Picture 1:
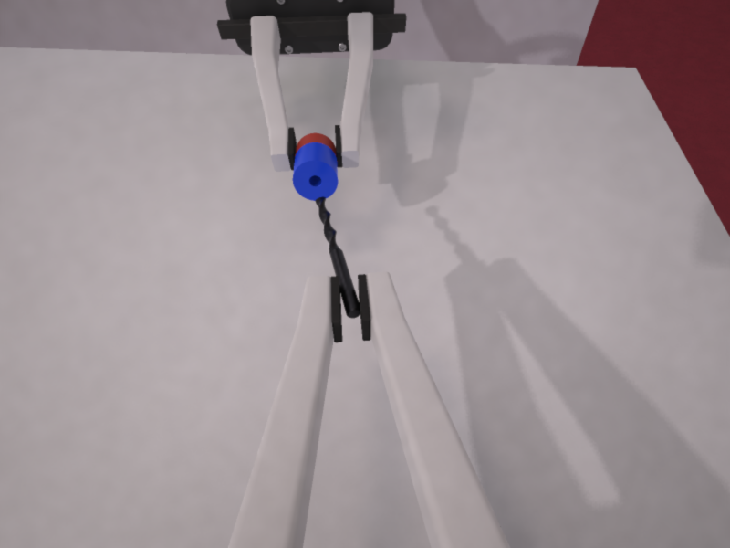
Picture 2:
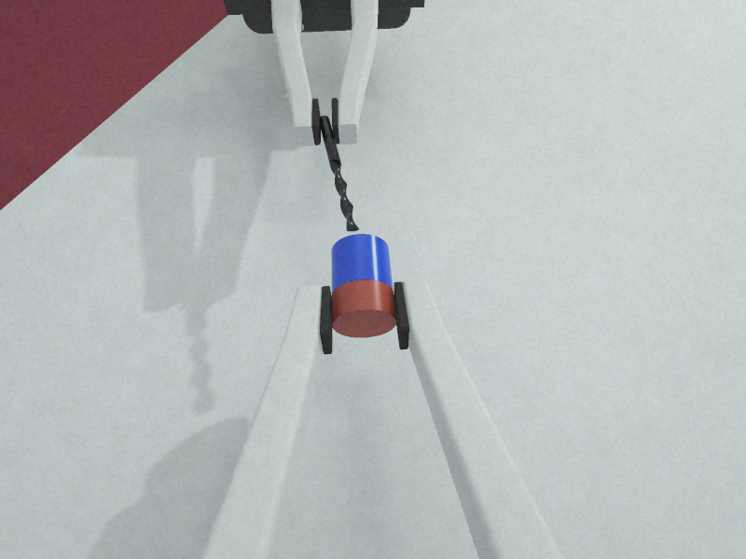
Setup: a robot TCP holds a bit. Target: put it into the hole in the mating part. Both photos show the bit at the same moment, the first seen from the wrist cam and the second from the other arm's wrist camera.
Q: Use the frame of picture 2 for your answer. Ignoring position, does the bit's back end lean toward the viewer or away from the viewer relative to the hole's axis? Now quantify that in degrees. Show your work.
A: Leading end at [352, 229]
50 mm back along its center line: [328, 137]
If it were straight, that would be at [348, 134]
The difference has a component of 0.9 px away from the viewer
At about 2.05 px/mm, that's 0.9 / 2.05 = 0.4 mm
Its back end leans asin(0.4 / 50) = 0° that way
Answer: 0°
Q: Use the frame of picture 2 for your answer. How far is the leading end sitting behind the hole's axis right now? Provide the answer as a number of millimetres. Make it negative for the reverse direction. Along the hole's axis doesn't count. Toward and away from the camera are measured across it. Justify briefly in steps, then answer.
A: Picture 2: leading end at [352, 229], hole at [360, 252]
Picture 1: leading end at [320, 199], hole at [315, 181]
Let g be the gap along the axis, d the offset away from picture 2's camera, and s the offset to the right in picture 2
s ≈ -2.0 mm
In picture 2 it looks 7.9 mm out along the axis: 0.81 g - 0.59 d - 0.01 s = 7.9
In picture 1 it looks 6.9 mm out along the axis: 0.5 g + 0.86 d + 0.12 s = 6.9
Solving: g = 11.1 mm, d = 1.9 mm
Answer: 1.9
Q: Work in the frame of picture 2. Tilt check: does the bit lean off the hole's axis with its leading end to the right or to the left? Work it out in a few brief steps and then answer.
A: Leading end at [352, 229]
50 mm back along its center line: [328, 137]
If it were straight, that would be at [348, 134]
The difference has a component of 19.9 px to the left
At about 2.43 px/mm, that's 19.9 / 2.43 = 8.2 mm
Its back end leans asin(8.2 / 50) = 9° that way, so its leading end points to the right
Answer: Right
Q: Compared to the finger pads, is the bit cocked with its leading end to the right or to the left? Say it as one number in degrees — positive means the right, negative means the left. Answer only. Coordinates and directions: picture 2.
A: 9
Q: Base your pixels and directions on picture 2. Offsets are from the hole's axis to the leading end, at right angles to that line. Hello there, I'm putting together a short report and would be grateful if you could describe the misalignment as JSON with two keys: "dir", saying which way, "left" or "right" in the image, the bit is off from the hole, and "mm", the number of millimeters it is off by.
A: {"dir": "left", "mm": 2.0}
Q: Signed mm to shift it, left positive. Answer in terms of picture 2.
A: -2.0 mm
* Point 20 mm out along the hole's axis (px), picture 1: [314, 208]
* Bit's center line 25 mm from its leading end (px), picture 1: [331, 236]
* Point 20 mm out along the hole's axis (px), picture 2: [357, 206]
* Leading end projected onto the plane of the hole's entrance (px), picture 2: [354, 255]
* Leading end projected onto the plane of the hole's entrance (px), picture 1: [320, 185]
